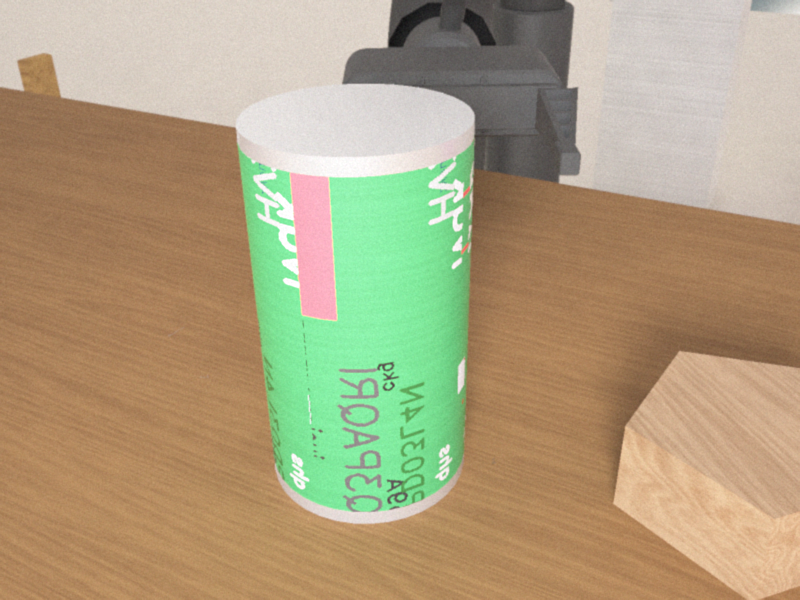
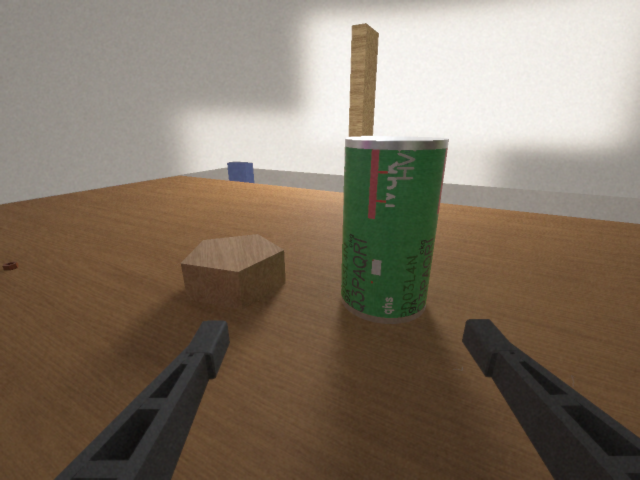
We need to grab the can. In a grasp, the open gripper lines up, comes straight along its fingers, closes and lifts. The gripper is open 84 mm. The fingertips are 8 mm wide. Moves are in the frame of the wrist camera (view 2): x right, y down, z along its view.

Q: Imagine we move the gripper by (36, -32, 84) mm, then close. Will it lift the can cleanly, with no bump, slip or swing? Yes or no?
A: No

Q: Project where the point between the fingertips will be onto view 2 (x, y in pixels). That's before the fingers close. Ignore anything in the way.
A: (391, 241)
